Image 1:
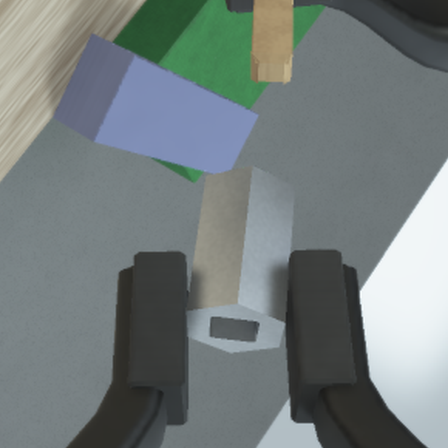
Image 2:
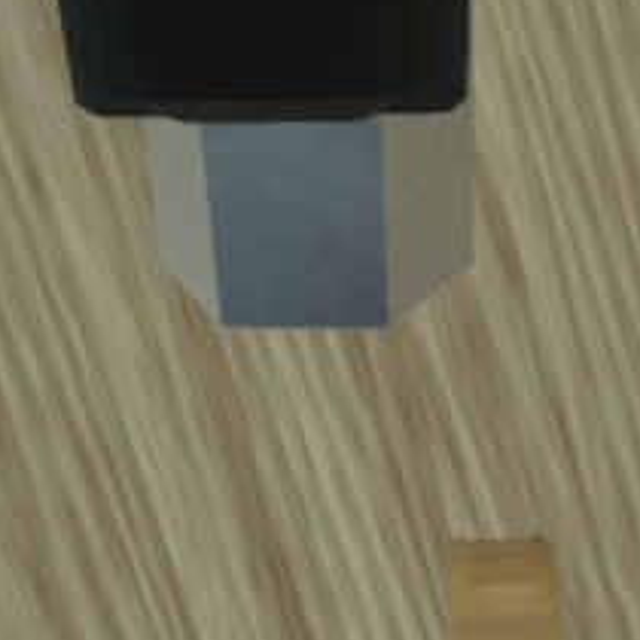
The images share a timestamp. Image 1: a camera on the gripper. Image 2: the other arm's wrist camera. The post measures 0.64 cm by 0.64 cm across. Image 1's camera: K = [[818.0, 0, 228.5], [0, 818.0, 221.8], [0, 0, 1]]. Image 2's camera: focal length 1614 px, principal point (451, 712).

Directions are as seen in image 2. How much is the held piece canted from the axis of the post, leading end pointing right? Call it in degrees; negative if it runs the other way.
-1
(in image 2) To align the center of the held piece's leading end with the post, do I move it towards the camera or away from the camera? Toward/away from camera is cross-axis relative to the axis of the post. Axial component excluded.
towards
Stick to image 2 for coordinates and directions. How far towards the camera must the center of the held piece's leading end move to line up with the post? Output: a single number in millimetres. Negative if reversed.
2.6
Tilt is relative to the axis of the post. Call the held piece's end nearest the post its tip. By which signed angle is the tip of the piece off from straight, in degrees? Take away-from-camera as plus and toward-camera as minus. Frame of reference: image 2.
-3°
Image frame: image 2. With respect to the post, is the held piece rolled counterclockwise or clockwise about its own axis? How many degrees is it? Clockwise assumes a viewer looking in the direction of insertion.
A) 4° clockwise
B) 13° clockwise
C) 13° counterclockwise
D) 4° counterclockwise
A
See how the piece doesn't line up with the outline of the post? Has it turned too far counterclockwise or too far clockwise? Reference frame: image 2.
clockwise
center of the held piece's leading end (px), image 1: (248, 194)
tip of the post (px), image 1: (271, 72)
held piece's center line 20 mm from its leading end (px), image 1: (236, 309)
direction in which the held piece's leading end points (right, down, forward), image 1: [0.10, -0.83, 0.55]
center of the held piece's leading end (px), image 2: (317, 268)
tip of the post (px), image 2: (501, 561)
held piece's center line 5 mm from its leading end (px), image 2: (310, 170)
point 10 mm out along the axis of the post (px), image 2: (502, 409)
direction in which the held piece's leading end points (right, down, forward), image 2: [0.01, 0.75, 0.66]
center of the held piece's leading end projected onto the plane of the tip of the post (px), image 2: (338, 537)
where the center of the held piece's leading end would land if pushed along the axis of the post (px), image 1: (252, 110)
